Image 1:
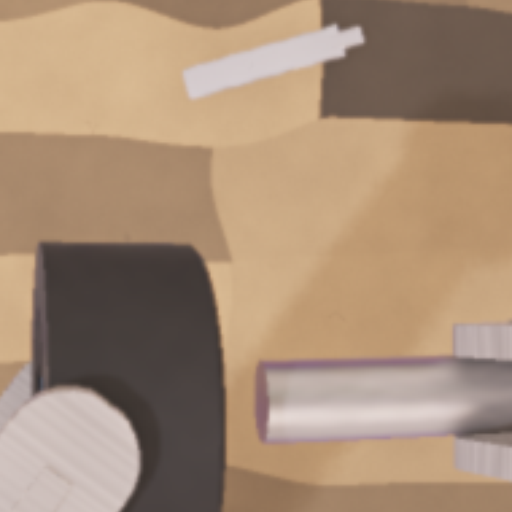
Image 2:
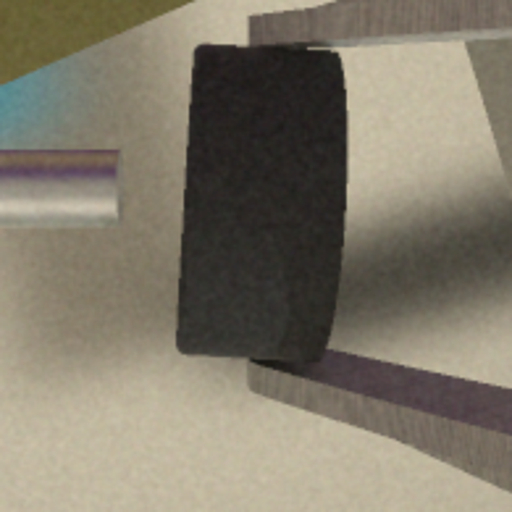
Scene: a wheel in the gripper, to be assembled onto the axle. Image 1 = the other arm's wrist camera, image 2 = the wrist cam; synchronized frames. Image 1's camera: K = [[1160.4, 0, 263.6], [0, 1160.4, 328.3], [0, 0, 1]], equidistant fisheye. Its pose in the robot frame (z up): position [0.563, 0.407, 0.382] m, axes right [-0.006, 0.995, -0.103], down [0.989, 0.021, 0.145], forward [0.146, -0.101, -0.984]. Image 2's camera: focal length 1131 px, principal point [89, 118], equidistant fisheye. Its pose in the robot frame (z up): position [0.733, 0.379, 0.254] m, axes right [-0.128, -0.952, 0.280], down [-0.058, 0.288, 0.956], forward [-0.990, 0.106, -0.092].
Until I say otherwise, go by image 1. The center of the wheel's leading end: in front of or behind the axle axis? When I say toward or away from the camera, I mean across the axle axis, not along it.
In front
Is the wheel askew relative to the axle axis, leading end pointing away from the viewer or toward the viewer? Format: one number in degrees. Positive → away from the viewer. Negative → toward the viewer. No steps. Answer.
4
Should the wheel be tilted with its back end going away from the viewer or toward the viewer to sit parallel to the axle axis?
Away
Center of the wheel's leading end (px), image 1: [192, 413]
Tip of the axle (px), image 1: [261, 401]
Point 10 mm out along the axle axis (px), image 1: [176, 404]
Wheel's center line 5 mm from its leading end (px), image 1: [149, 413]
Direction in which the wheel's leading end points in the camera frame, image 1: [0.97, 0.00, 0.24]
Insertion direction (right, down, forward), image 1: [0.98, -0.02, 0.18]
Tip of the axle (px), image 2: [120, 188]
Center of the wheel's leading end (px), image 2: [186, 199]
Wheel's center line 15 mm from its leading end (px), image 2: [305, 205]
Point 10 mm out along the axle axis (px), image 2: [200, 188]
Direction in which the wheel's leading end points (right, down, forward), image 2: [-0.99, -0.05, 0.10]
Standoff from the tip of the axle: 8.3 mm
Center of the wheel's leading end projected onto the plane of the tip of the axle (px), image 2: [120, 199]
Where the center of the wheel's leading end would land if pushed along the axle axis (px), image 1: [263, 411]
